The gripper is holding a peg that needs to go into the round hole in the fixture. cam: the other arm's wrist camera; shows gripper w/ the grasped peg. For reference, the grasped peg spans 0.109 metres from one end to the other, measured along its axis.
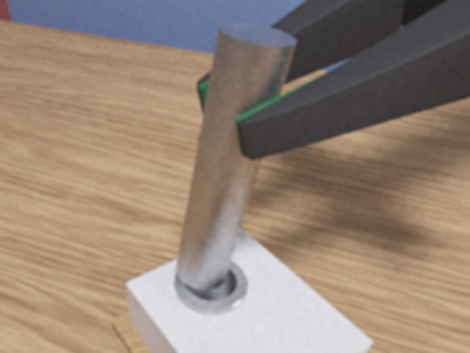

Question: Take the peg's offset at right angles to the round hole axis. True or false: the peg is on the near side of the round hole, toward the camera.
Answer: False
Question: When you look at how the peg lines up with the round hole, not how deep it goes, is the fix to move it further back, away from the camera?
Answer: No
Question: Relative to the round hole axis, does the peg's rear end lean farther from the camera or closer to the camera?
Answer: Farther
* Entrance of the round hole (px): (210, 280)
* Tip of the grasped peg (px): (201, 270)
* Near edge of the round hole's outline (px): (209, 300)
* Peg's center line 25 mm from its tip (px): (210, 232)
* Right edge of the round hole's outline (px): (237, 282)
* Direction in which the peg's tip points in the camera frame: [-0.13, 0.75, 0.65]
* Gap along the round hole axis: 2 mm
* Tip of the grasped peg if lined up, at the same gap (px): (211, 277)
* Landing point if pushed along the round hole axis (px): (201, 273)
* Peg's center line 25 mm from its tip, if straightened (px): (204, 233)
